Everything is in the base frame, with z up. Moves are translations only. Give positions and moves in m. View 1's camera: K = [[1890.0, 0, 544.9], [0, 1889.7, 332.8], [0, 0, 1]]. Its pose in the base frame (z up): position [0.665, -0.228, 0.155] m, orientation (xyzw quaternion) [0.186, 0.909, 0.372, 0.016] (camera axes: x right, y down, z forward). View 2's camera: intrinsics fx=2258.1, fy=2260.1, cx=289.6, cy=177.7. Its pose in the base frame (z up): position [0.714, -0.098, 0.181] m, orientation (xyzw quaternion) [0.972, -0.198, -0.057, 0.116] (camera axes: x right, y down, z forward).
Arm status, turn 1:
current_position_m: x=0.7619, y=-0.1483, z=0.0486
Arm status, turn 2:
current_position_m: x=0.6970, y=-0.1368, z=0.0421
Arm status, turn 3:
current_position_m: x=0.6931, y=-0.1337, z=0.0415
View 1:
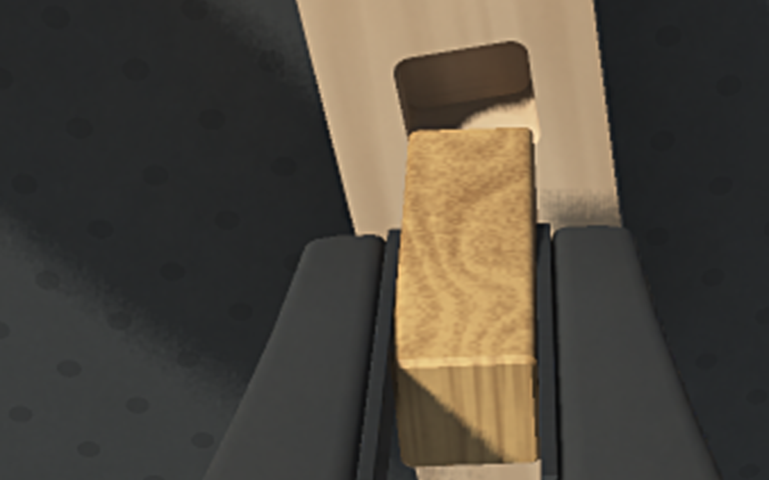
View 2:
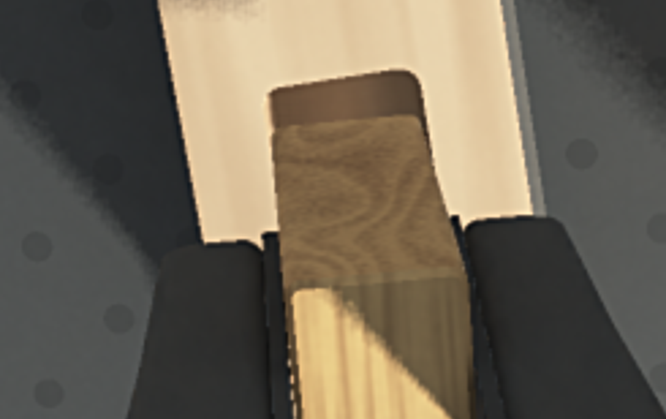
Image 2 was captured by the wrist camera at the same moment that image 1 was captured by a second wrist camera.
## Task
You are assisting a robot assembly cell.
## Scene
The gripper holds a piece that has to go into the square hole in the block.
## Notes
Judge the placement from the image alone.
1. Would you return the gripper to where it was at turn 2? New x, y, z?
x=0.6970, y=-0.1368, z=0.0421
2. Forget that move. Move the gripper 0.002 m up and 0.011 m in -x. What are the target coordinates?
x=0.6821, y=-0.1337, z=0.0435
